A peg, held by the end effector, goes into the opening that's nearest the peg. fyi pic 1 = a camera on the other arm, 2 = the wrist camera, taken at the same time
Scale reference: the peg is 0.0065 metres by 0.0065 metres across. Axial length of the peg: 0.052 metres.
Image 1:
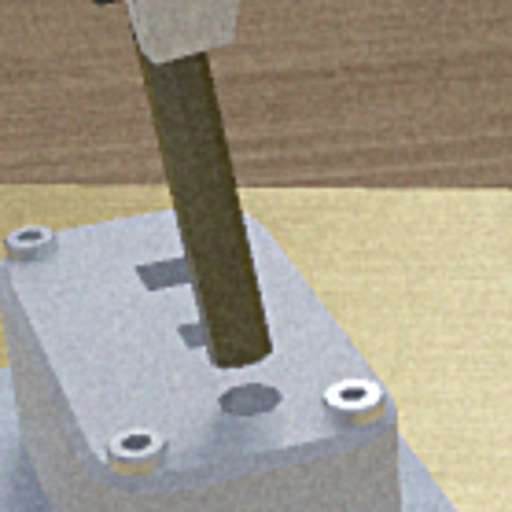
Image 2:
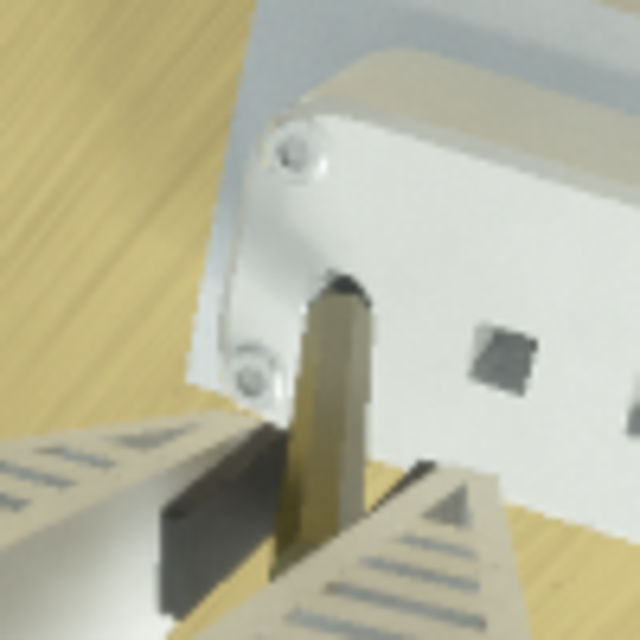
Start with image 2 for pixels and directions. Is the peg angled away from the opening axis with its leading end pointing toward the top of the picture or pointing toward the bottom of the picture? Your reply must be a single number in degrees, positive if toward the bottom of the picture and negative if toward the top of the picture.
-2
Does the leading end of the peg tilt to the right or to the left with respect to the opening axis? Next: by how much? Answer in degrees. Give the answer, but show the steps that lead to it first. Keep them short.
Leading end at (339, 324)
30 mm back along its center line: (326, 457)
If it were straight, that would be at (220, 450)
The difference has a component of 98.4 px to the right
At about 11.42 px/mm, that's 98.4 / 11.42 = 8.6 mm
Its tail end leans asin(8.6 / 30) = 17° that way, so its leading end points to the left
=> Left, 17°
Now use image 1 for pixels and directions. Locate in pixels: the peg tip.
(242, 360)
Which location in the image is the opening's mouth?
(250, 399)
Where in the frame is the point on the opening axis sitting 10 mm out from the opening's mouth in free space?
(242, 317)
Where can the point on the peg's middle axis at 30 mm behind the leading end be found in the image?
(179, 83)
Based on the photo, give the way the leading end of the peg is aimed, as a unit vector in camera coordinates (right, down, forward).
[0.21, 0.94, 0.29]
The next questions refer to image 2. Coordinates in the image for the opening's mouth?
(338, 306)
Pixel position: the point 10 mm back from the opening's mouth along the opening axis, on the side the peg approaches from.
(302, 342)
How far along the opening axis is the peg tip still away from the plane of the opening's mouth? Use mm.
4.0 mm
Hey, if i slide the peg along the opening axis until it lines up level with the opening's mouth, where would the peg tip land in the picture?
(352, 310)
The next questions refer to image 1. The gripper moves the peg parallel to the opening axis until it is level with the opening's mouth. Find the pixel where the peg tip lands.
(245, 393)
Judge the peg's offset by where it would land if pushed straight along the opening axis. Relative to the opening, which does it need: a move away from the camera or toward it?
toward
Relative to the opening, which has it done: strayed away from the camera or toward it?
away
